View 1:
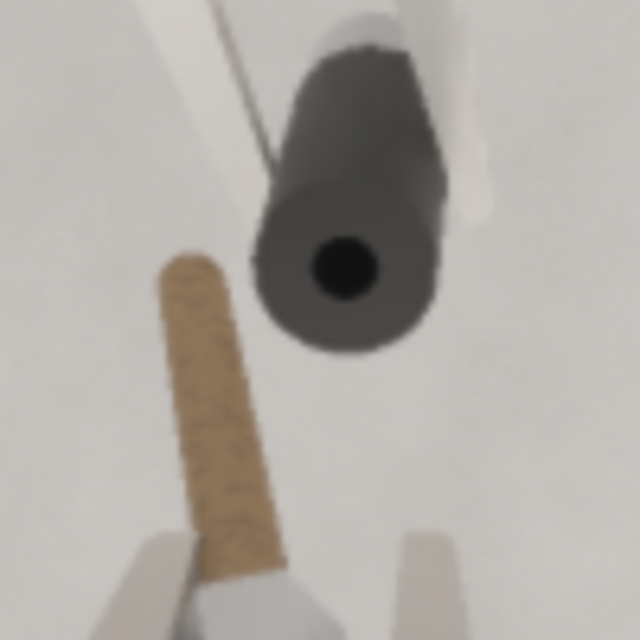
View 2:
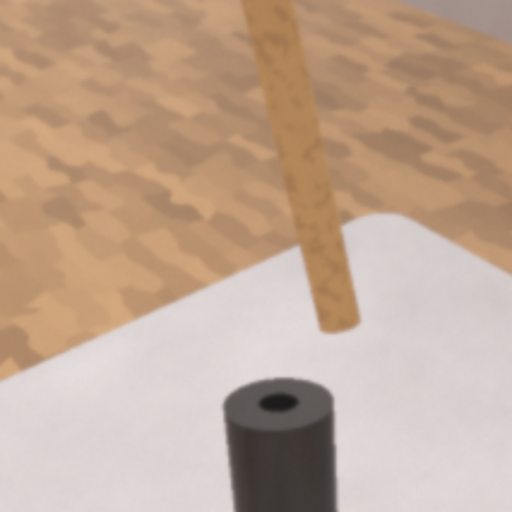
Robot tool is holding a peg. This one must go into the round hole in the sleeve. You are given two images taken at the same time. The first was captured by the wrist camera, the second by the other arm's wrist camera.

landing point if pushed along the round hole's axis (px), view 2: x=343, y=426
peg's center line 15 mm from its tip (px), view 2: x=309, y=188
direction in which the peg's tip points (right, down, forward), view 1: [-0.15, -0.40, 0.90]
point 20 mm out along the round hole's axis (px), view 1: x=324, y=379
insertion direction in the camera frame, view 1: [0.03, -0.43, 0.90]
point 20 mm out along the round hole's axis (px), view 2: x=267, y=242
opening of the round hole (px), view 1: x=345, y=268
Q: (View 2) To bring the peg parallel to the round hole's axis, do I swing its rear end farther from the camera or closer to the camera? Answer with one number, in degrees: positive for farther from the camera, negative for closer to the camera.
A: -2
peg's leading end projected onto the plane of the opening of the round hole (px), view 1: x=213, y=220
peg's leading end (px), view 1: x=192, y=285
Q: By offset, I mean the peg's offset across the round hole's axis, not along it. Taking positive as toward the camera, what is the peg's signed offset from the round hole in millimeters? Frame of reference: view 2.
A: +6.6 mm
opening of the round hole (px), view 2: x=278, y=402
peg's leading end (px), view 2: x=340, y=324
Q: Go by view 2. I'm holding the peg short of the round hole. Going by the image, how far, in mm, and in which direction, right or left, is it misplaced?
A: 7.5 mm, right
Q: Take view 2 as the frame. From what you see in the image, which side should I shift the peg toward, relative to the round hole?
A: The left
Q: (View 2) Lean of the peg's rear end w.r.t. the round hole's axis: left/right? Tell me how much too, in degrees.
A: 10° left
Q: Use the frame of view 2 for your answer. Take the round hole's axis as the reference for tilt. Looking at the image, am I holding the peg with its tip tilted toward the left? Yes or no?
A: No
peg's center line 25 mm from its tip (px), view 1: x=217, y=428
